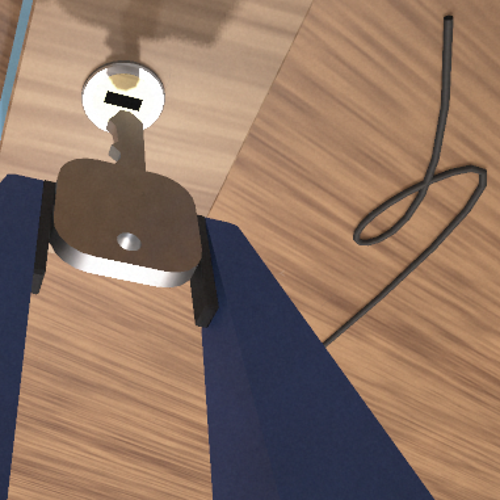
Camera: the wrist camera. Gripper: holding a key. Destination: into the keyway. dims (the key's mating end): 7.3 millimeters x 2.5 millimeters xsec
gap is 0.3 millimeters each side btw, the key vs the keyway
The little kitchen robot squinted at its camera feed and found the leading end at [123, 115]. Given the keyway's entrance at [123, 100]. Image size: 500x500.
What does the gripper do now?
It's lined up and straight, so push it straight in.
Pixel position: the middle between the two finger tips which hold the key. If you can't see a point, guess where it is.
[121, 207]
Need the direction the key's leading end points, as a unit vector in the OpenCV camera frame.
[0.00, -0.58, 0.81]
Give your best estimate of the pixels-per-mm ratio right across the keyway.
4.7
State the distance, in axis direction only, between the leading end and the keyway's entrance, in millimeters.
6.1 mm
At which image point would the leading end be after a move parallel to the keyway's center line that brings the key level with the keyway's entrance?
[123, 100]
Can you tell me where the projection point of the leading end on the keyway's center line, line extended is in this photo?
[123, 116]
